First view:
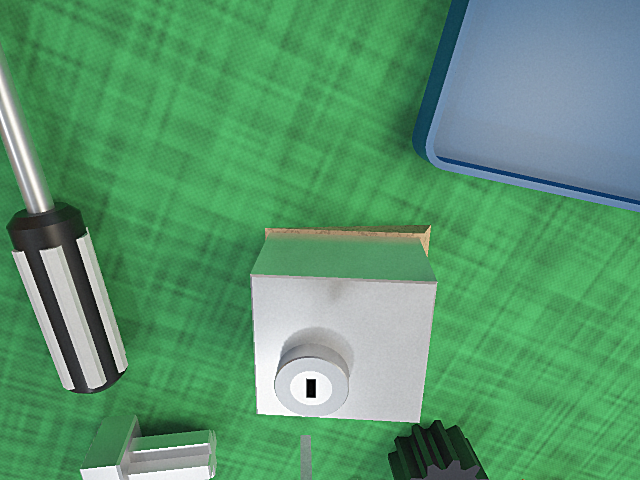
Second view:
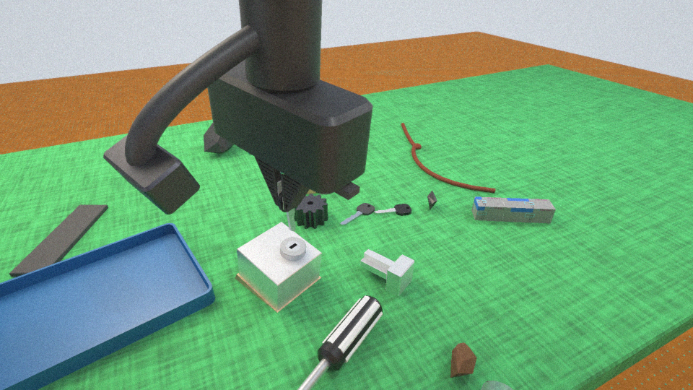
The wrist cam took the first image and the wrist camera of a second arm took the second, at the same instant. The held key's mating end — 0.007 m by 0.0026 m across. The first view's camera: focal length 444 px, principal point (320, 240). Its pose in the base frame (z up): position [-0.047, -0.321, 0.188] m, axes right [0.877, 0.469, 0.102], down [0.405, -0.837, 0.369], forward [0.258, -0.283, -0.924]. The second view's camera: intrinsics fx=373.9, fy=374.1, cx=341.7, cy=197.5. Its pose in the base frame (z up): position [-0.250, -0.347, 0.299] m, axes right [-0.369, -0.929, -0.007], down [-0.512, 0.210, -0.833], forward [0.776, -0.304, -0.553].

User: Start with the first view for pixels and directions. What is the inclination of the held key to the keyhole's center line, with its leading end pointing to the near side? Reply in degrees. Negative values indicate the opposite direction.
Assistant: -6
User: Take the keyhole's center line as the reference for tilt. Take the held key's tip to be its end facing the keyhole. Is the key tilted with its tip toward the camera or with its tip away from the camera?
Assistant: It's tilted 6° with its tip away from the camera.
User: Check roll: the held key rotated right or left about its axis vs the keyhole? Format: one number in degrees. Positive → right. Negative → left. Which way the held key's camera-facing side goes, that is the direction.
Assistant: -1
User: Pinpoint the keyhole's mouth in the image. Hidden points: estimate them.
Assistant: (311, 388)
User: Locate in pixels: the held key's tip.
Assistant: (305, 438)
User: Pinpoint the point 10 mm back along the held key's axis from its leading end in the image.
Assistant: (306, 466)
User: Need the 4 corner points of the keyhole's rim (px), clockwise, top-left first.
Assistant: (306, 378), (316, 378), (316, 398), (305, 397)
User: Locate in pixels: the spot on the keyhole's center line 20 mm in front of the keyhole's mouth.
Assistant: (305, 438)
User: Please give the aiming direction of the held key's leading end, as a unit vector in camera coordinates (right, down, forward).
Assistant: [-0.04, -0.27, 0.96]
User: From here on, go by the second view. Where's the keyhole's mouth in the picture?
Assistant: (293, 246)
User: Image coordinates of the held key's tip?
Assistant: (293, 230)
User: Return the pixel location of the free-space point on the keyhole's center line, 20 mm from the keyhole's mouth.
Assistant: (293, 230)
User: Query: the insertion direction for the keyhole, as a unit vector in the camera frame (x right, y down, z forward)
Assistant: [-0.11, 0.77, 0.63]
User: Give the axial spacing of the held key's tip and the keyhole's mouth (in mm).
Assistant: 20.1
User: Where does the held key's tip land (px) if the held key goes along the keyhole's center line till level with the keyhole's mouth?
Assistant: (293, 246)
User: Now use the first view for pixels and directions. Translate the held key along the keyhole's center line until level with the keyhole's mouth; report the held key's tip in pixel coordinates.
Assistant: (311, 387)
